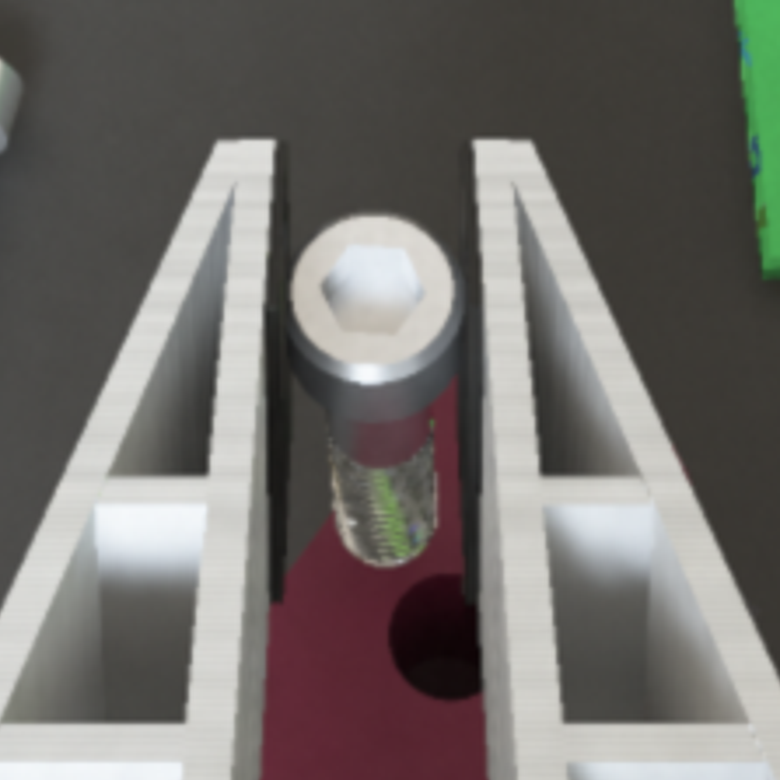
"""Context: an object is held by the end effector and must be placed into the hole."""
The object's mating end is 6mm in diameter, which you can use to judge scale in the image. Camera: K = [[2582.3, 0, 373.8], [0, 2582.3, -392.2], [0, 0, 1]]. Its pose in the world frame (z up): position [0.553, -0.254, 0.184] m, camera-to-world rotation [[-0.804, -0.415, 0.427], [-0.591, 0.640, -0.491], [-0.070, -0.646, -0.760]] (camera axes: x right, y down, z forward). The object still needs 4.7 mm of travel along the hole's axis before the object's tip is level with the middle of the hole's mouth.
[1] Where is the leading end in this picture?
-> (386, 518)

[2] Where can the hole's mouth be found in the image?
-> (450, 636)

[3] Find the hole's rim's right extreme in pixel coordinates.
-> (512, 637)

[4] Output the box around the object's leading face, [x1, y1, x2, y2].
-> [337, 471, 434, 567]

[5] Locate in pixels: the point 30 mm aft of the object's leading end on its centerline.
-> (372, 291)

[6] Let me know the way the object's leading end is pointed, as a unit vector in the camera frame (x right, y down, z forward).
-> [0.03, 0.65, 0.76]

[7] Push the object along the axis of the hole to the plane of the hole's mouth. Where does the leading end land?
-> (386, 544)

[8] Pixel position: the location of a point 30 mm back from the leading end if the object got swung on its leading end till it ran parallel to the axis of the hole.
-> (382, 317)

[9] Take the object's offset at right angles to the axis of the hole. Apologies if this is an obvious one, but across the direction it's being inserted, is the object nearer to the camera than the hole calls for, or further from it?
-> further

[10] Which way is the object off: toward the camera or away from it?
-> Away from the camera, 5.3 mm.

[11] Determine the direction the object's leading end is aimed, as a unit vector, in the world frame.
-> [0.03, 0.03, -1.00]

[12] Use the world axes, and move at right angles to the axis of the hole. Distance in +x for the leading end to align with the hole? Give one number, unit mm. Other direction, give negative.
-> -6.2

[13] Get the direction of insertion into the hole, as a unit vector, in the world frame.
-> [0.07, 0.00, -1.00]

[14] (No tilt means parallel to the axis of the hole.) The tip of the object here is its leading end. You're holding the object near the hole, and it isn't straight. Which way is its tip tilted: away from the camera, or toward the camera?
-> toward

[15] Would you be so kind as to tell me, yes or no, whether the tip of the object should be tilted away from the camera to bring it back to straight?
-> Yes

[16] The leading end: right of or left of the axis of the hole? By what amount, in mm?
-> left, 3.9 mm
